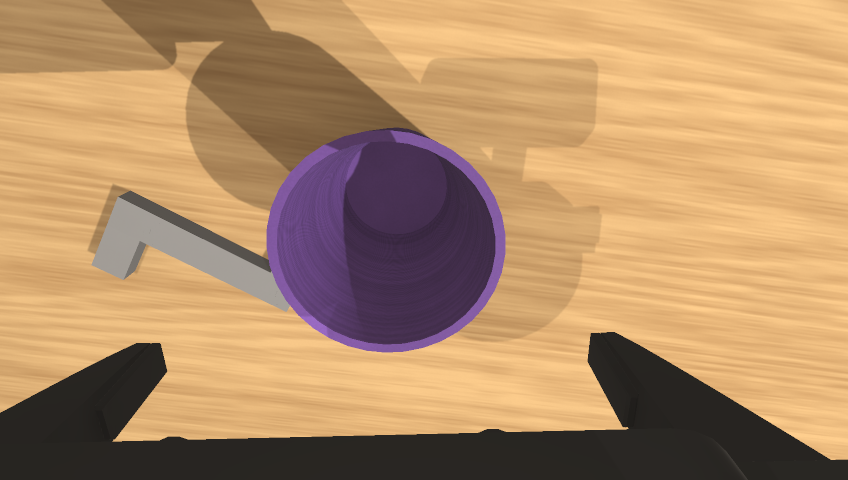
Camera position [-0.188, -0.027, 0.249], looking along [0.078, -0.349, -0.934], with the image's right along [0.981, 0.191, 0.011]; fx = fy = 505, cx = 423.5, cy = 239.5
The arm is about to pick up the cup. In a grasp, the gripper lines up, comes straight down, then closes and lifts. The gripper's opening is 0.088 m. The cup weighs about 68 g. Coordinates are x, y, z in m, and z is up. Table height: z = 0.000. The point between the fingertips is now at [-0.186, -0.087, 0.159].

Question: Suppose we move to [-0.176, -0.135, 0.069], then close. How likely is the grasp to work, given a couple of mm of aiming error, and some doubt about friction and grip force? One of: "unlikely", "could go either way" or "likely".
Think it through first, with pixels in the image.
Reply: Open fingertips: [289, 332] and [504, 327]
Their height above the table: 0.069 m
Way in: clear.
The fingers overlap it by 0.019 m from their tips.
They meet a corner or a slope.
That's too steep for friction to hold.
Answer: unlikely

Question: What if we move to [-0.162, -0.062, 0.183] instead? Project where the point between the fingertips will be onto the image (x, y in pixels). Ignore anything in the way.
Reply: [545, 325]

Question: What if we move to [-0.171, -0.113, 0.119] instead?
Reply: [422, 356]

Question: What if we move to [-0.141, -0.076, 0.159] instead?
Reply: [596, 340]

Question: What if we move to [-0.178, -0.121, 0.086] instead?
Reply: [398, 319]

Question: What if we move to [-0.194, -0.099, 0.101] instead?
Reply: [360, 277]

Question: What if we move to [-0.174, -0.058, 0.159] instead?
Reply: [460, 230]

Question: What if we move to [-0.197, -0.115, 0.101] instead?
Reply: [343, 319]
